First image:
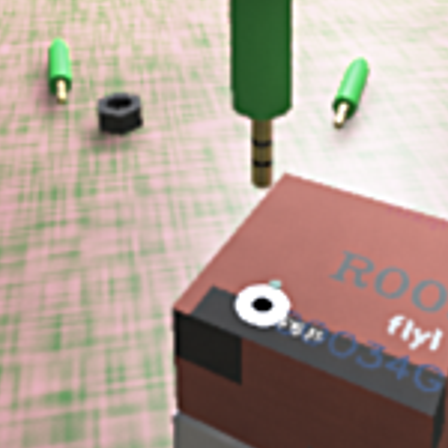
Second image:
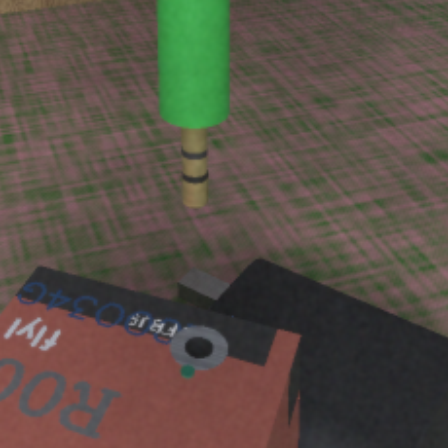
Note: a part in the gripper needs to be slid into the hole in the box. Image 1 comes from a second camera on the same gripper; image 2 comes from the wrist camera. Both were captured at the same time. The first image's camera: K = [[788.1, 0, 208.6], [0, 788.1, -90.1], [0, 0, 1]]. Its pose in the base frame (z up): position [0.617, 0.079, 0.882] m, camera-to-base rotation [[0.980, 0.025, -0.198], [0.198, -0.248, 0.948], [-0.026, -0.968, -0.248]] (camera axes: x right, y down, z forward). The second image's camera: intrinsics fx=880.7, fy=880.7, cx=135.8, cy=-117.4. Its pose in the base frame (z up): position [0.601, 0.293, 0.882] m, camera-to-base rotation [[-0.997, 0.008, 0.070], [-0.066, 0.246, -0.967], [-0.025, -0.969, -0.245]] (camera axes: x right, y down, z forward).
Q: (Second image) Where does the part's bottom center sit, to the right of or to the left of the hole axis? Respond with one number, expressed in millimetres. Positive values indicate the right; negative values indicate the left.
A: -0.3
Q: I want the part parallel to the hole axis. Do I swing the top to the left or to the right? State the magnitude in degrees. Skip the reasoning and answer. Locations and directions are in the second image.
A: 0°
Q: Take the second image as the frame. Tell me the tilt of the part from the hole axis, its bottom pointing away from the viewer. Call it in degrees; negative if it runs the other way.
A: -1
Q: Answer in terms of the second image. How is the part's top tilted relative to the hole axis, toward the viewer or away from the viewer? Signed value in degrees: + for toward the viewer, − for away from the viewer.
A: -1
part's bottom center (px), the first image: [262, 185]
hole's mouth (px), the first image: [262, 304]
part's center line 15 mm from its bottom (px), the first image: [261, 98]
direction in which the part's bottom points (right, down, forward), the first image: [0.03, 0.97, 0.26]
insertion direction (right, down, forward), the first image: [0.03, 0.97, 0.25]
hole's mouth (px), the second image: [199, 347]
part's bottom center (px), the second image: [195, 203]
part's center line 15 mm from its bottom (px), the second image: [194, 103]
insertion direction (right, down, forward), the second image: [0.03, 0.97, 0.24]
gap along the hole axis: 22.9 mm
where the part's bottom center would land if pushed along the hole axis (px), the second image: [196, 344]
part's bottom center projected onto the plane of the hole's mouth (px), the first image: [263, 308]
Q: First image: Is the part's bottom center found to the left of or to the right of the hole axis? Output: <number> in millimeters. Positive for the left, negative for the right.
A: -0.2
